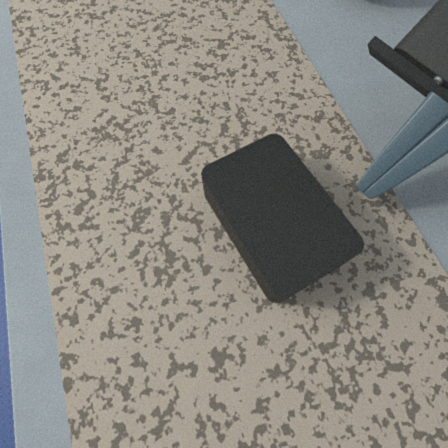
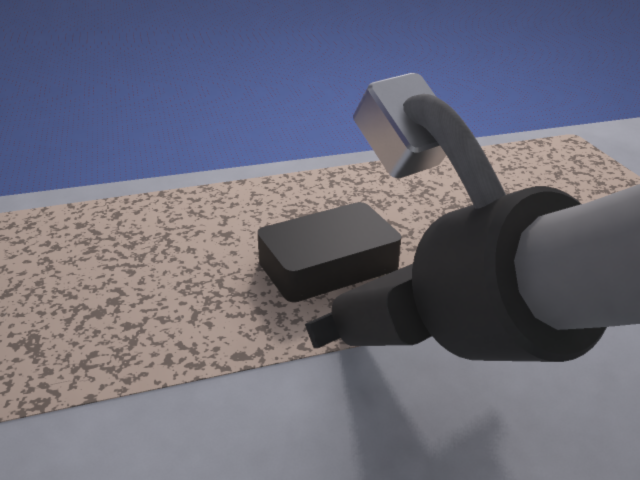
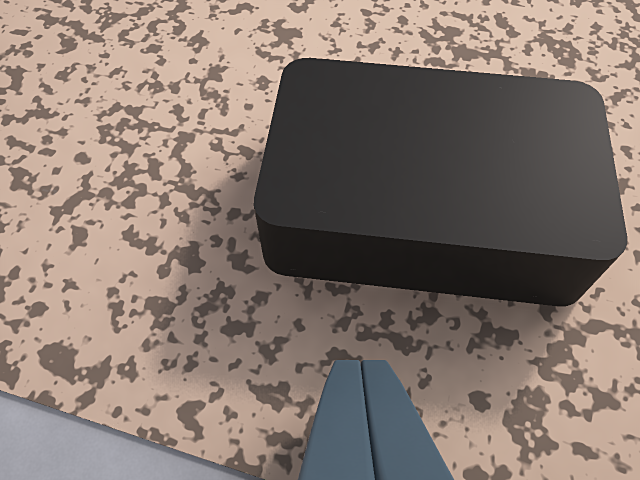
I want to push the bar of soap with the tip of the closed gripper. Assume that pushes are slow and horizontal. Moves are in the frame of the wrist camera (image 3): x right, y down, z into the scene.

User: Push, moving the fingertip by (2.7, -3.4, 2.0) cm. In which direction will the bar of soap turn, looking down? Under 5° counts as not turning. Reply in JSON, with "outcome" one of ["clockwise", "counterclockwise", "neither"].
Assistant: {"outcome": "counterclockwise"}

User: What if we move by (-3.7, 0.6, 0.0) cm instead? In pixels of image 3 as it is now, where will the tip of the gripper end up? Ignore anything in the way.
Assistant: (203, 395)

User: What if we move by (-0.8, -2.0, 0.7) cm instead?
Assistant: (326, 280)
